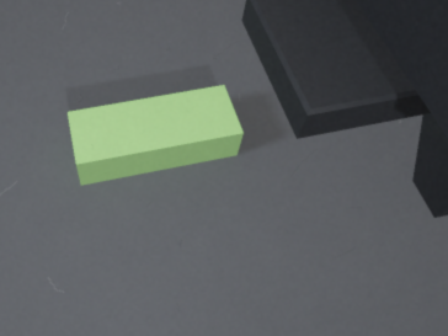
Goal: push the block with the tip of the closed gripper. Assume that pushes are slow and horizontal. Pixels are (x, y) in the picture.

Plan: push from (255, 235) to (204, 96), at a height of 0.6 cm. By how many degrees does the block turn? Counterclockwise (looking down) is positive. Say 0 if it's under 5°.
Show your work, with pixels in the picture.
In the picture, it goes mostly up.
The center of mass is at (154, 134).
The push's line passes right of the center of mass.
Pushing up, right of the center of mass, turns it counterclockwise.
Answer: 47
